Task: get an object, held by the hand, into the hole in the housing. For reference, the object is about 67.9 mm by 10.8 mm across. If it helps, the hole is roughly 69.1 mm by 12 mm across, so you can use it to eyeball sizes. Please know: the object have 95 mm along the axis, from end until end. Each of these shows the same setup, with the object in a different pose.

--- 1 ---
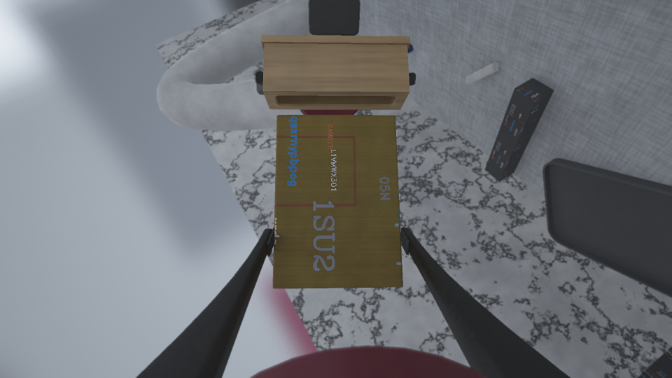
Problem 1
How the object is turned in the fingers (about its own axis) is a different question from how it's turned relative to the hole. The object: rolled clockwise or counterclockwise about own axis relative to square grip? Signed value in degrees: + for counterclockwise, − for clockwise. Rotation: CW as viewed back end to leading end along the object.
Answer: 0
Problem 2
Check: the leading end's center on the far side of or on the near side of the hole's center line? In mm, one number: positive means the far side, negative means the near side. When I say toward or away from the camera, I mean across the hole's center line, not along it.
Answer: 0.0

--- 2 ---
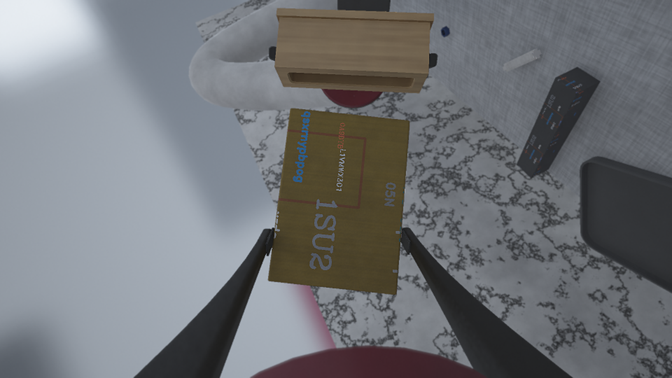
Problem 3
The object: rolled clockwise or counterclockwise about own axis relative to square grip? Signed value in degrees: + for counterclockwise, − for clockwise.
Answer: 1
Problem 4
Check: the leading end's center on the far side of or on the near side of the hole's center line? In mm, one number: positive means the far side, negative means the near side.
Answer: 6.6

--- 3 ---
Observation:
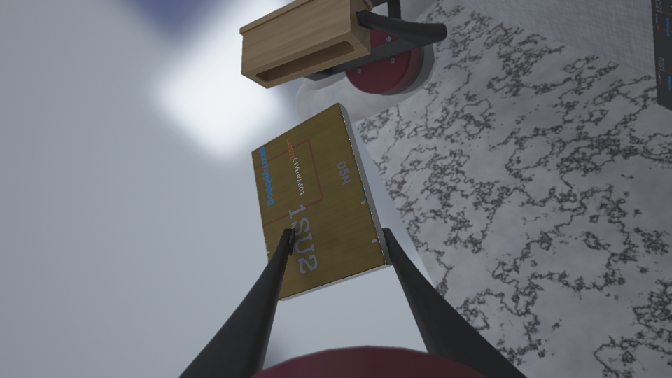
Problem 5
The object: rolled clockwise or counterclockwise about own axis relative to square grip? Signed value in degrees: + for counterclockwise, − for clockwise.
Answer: 32
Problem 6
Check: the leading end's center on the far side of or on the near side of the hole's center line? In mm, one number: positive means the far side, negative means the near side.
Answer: 9.7

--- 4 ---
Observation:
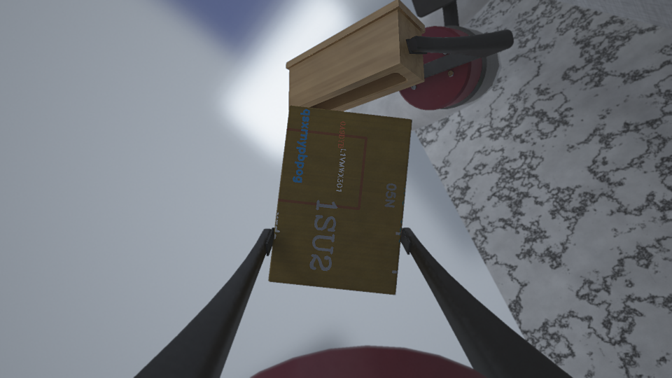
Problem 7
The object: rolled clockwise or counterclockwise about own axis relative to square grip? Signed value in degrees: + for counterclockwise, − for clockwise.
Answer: 0
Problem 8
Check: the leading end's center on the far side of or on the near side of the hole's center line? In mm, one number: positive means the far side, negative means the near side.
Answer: -4.7

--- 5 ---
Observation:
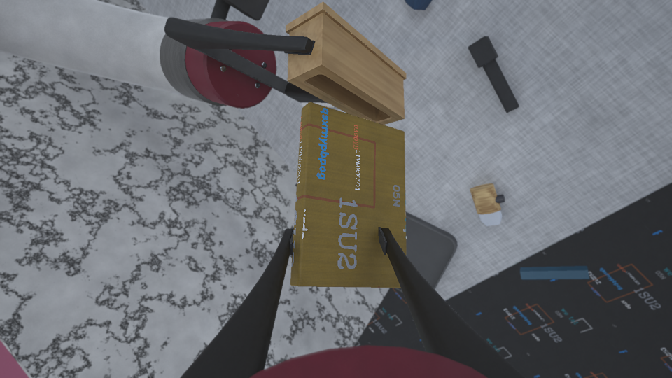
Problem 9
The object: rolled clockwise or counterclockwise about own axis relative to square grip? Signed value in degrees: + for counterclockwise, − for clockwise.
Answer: -29
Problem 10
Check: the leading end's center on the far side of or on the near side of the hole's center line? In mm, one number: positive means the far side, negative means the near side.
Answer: 3.0

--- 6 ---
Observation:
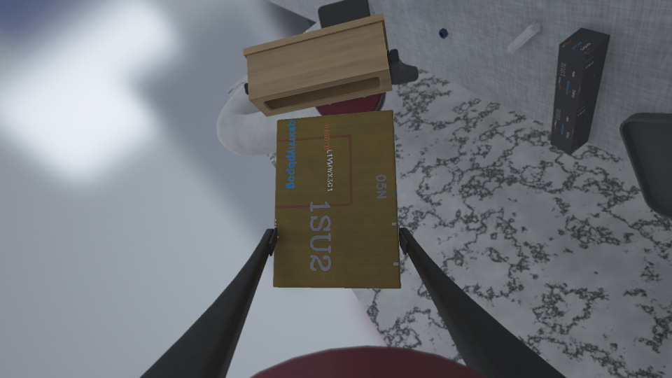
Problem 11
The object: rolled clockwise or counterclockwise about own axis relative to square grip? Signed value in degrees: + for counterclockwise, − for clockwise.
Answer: 13
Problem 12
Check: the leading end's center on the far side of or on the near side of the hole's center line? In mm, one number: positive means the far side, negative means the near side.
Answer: 1.3

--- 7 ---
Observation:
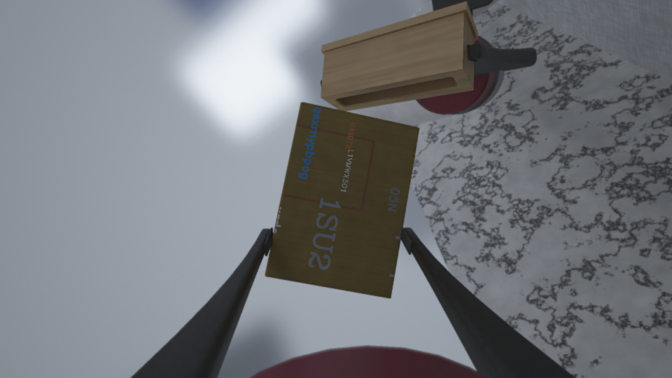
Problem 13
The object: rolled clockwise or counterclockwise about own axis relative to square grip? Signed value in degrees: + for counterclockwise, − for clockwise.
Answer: -4
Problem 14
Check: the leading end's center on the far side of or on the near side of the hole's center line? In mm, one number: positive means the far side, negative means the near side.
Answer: 2.5

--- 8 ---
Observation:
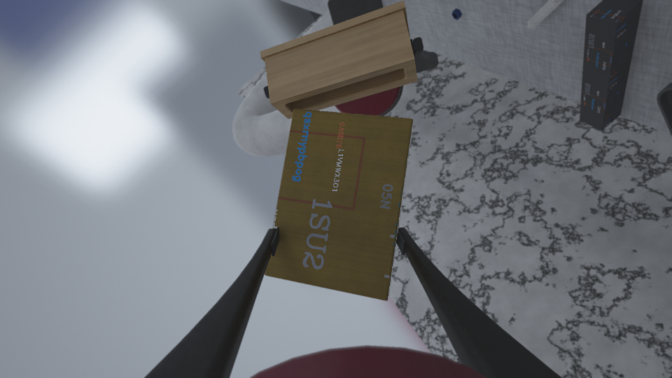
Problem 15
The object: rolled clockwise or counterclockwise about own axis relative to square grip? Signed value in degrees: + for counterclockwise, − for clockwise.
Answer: 14
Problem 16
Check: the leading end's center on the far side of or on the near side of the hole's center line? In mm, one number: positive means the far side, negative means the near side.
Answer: 2.0
